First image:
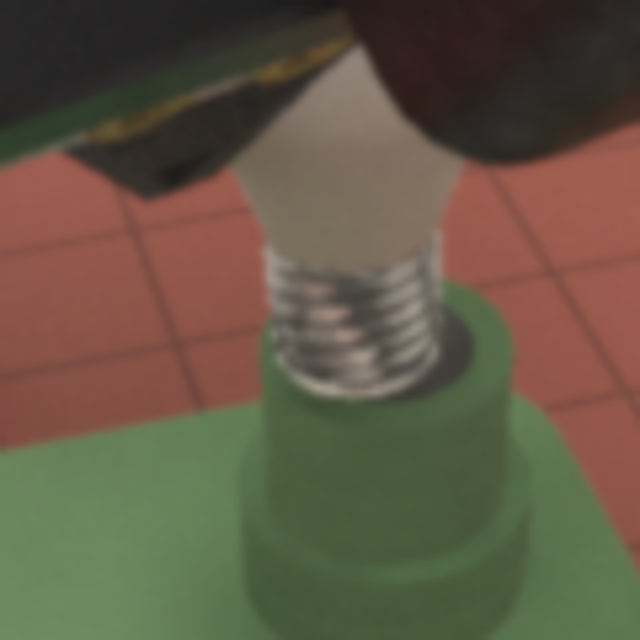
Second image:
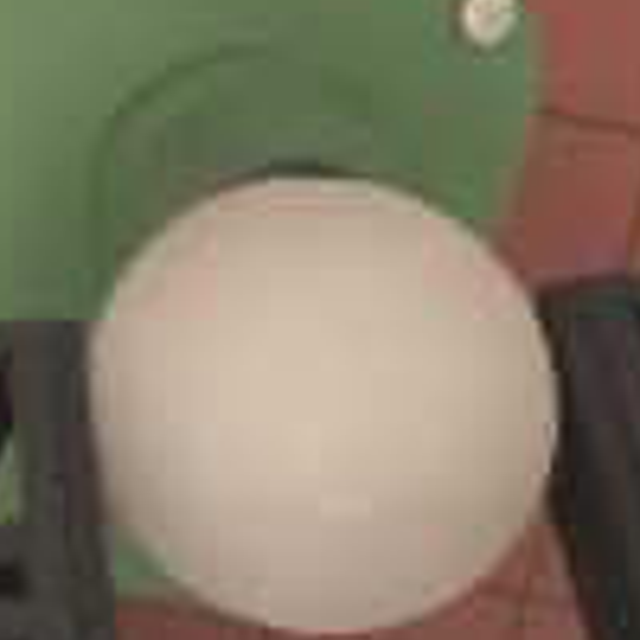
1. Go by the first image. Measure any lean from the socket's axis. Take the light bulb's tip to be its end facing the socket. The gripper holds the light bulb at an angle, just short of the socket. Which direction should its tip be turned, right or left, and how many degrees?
Left, 2 degrees
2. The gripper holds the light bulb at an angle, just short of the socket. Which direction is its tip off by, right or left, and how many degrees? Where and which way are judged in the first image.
Right, 2 degrees
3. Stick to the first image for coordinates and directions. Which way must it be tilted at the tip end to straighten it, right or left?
left
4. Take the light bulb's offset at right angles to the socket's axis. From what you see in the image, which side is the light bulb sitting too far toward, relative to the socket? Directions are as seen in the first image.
The left
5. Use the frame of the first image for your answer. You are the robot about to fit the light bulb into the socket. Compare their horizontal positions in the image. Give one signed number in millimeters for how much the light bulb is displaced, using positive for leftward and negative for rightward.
+2.1 mm
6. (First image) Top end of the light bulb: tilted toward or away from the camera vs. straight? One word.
toward
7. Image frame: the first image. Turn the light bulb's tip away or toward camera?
toward
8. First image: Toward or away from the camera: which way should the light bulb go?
Away from the camera
